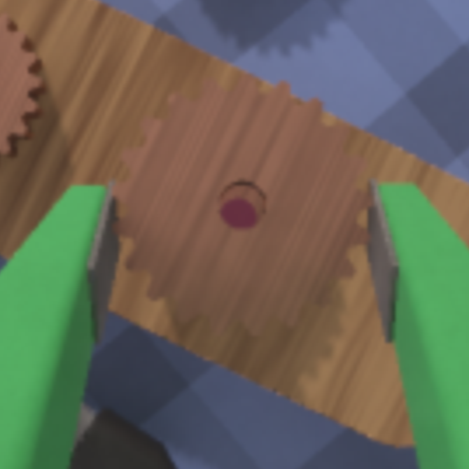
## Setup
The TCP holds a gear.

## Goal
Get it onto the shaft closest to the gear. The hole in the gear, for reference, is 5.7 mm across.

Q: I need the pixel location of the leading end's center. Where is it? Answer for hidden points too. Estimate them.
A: (242, 207)
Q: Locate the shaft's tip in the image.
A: (237, 217)
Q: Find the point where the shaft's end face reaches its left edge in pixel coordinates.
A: (218, 217)
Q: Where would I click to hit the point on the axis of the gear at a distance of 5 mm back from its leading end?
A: (242, 206)
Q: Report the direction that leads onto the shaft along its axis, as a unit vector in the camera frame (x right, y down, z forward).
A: [-0.01, 0.06, 1.00]
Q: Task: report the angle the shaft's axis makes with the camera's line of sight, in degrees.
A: 2.8
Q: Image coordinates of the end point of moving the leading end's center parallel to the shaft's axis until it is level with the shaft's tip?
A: (237, 212)
